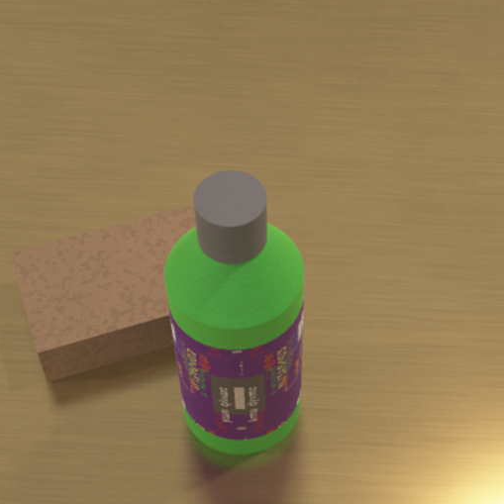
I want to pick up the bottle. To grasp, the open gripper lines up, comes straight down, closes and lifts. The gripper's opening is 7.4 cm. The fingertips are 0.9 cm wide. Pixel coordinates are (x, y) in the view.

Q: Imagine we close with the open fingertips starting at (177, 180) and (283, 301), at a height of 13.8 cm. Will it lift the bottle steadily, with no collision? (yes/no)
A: yes
